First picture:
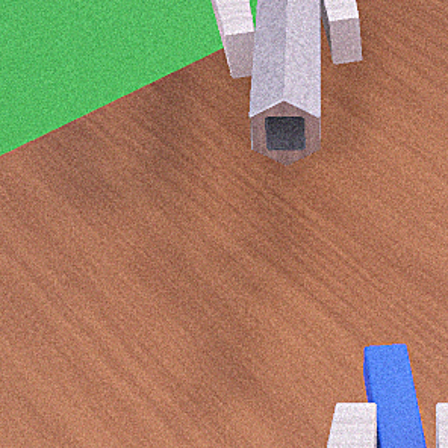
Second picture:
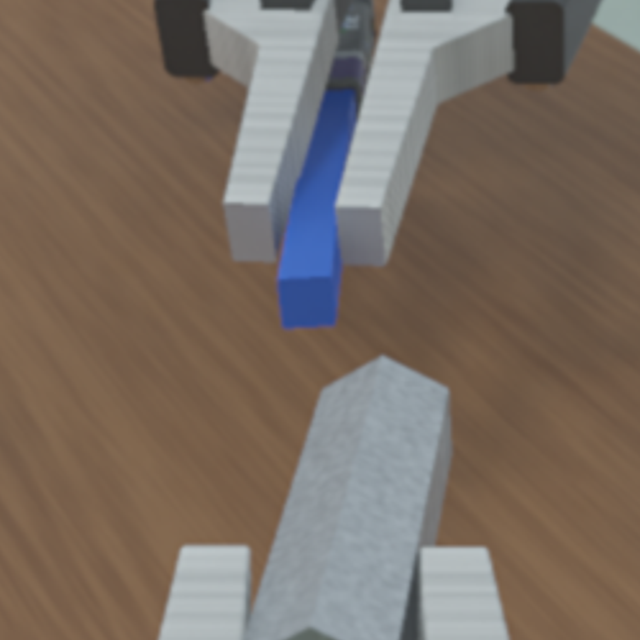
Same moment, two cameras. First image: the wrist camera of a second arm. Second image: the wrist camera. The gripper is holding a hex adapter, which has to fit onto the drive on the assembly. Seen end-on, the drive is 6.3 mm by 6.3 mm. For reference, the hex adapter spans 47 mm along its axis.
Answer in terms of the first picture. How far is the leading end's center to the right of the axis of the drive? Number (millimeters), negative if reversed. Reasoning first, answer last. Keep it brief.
Leading end at [285, 133], drive at [384, 360]
Gap along the axis ≈ 47.9 mm
Pushed straight on, it lands at [308, 325]
Its miss has a component of 69.7 px to the left
Scale that way ≈ 6.81 px/mm
Offset = 69.7 / 6.81 = 10.2 mm
Final answer: -10.2
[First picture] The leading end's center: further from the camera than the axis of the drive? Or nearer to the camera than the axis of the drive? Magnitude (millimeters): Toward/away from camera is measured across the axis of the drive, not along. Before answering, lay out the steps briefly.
The first picture: leading end at [285, 133], drive at [384, 360]
The second picture: leading end at [387, 420], drive at [306, 302]
Let g be the gap along the axis, d the offset away from the first picture's camera, and s the offset to the right in the first picture
s ≈ -10.2 mm
In the first picture it looks 40.9 mm out along the axis: 0.71 g - 0.7 d - 0.03 s = 40.9
In the second picture it looks 9.8 mm out along the axis: 0.4 g + 0.91 d + 0.1 s = 9.8
Solving: g = 48.1 mm, d = -9.2 mm
Final answer: Nearer, 9.2 mm
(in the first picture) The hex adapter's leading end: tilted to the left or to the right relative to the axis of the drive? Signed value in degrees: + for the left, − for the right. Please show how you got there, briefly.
Leading end at [285, 133]
30 mm back along its center line: [288, 41]
If it were straight, that would be at [274, 41]
The difference has a component of 14.3 px to the right
At about 5.36 px/mm, that's 14.3 / 5.36 = 2.7 mm
Its tail end leans asin(2.7 / 30) = 5° that way, so its leading end points to the left
Final answer: 5
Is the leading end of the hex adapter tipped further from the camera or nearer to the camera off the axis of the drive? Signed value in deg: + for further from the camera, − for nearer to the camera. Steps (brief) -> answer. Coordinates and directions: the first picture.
Leading end at [285, 133]
30 mm back along its center line: [288, 41]
If it were straight, that would be at [274, 41]
The difference has a component of 1.9 px further from the camera
At about 4.84 px/mm, that's 1.9 / 4.84 = 0.4 mm
Its tail end leans asin(0.4 / 30) = 1° that way, so its leading end points nearer to the camera
Final answer: -1
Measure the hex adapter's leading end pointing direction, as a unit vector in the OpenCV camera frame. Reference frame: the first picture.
[0.05, 0.73, -0.68]
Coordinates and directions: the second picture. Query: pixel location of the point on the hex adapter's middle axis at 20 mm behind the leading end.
[361, 526]
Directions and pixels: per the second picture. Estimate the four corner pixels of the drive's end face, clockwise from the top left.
[276, 278], [331, 275], [335, 326], [282, 329]
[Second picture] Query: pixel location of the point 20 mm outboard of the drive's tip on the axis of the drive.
[295, 376]
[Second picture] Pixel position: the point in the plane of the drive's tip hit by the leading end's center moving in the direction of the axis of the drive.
[398, 231]
